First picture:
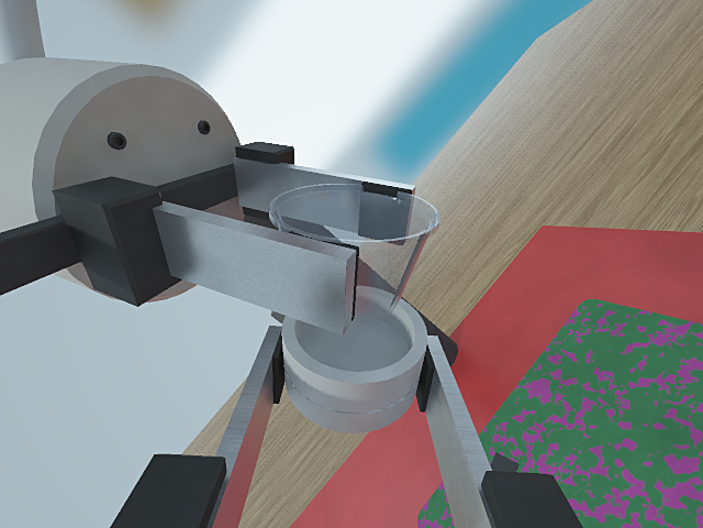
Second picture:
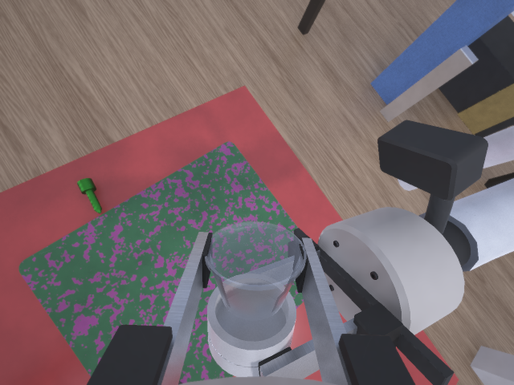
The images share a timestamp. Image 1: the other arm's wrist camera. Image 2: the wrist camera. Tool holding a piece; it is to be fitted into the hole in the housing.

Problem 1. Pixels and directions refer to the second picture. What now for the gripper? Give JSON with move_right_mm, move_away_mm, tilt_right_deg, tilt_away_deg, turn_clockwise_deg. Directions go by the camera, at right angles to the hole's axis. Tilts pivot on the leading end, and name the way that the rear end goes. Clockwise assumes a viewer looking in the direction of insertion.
{"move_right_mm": -0.1, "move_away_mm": 2.9, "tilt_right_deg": 1, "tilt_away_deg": 0, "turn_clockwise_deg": 0}
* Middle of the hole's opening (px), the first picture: x=355, y=324
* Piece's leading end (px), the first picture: x=349, y=292
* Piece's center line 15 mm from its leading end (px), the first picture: x=351, y=251
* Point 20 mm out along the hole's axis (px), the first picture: x=358, y=276
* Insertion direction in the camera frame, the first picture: [-0.05, 0.87, 0.50]
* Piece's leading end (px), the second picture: x=253, y=292
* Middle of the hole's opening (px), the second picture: x=252, y=305
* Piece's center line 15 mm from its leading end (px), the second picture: x=254, y=271
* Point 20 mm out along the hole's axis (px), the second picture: x=254, y=278
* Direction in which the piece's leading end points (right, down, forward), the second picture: [-0.04, 0.91, 0.42]
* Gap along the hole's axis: 12.8 mm
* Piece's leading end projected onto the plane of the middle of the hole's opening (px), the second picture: x=251, y=309
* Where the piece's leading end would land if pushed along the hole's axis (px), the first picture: x=347, y=322
